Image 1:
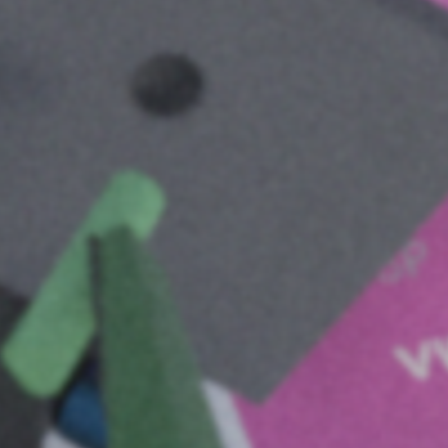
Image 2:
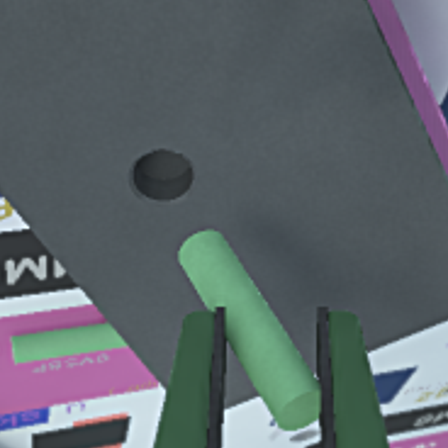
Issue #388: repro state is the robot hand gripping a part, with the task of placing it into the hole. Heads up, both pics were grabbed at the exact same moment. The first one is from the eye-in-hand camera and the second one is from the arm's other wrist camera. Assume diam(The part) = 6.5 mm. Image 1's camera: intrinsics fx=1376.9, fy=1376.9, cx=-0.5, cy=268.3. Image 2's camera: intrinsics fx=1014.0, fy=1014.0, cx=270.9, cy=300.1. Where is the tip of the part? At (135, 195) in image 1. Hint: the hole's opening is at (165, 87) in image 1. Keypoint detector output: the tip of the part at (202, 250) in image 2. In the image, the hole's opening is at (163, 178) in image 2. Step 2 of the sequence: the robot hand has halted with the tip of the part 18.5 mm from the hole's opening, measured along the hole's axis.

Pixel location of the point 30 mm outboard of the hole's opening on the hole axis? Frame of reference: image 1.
(171, 225)
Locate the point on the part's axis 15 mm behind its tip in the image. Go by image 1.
(84, 281)
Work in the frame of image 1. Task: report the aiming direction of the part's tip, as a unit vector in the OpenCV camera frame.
[0.42, -0.63, 0.65]
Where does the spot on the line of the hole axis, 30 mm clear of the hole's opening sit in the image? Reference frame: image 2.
(163, 318)
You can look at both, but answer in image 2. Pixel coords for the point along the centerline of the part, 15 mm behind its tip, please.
(251, 328)
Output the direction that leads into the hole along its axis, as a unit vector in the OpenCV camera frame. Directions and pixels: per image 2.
[-0.08, -0.65, 0.75]
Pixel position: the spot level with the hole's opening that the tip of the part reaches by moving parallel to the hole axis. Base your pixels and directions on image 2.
(198, 170)
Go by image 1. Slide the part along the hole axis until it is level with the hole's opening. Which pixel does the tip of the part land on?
(135, 114)
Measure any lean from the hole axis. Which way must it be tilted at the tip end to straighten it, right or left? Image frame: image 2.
right
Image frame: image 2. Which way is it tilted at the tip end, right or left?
left
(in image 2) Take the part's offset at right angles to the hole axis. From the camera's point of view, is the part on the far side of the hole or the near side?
The near side
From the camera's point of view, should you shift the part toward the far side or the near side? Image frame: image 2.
The far side
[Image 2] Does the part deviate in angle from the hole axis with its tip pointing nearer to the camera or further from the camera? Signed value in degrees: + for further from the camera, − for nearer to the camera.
-5
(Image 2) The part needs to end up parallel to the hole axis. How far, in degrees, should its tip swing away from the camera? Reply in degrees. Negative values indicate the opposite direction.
5
